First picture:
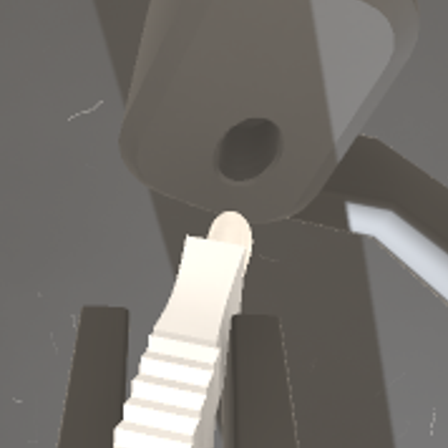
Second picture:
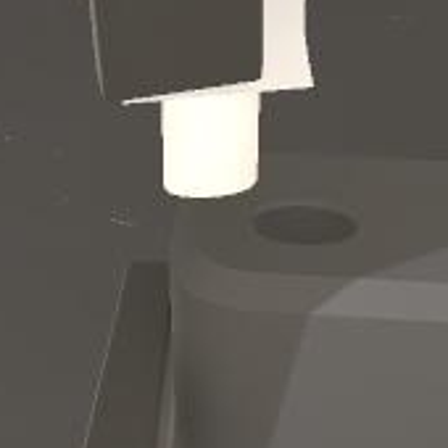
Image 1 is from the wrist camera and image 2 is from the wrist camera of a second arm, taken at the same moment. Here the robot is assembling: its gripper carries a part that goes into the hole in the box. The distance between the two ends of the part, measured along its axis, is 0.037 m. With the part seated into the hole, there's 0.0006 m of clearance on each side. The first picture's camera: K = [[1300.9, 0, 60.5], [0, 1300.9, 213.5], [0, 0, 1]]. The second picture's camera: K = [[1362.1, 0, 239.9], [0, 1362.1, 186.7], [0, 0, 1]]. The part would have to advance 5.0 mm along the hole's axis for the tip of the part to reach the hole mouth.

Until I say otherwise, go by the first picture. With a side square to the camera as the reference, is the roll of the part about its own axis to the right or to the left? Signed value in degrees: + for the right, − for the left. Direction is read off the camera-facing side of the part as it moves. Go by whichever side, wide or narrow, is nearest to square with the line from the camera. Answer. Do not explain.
-10
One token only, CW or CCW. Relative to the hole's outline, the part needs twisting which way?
CW
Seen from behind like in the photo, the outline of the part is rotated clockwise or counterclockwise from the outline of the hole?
counterclockwise
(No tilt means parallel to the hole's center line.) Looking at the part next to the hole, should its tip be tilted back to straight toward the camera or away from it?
Its tip should be tilted back toward the camera.
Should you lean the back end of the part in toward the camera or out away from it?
away
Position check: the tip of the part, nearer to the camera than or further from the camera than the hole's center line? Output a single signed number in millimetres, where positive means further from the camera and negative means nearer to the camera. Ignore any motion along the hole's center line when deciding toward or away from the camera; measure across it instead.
9
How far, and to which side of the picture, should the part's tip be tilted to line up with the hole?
7° to the left
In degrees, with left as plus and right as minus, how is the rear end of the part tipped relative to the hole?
+7°
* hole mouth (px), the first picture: (247, 152)
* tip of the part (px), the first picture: (231, 239)
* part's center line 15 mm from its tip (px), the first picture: (201, 331)
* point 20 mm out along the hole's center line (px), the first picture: (232, 284)
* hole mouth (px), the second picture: (304, 221)
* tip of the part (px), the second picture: (210, 184)
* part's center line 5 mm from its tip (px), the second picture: (210, 133)
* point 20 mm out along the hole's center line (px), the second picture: (309, 27)
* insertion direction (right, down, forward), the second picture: [0.00, 0.82, 0.57]
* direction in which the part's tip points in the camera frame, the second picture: [-0.02, 0.89, 0.46]
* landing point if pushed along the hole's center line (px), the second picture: (211, 229)
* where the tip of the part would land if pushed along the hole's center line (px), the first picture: (234, 208)
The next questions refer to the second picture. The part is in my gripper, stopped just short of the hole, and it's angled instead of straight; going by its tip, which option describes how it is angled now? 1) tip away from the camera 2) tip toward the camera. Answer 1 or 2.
2
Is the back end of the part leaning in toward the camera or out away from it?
away
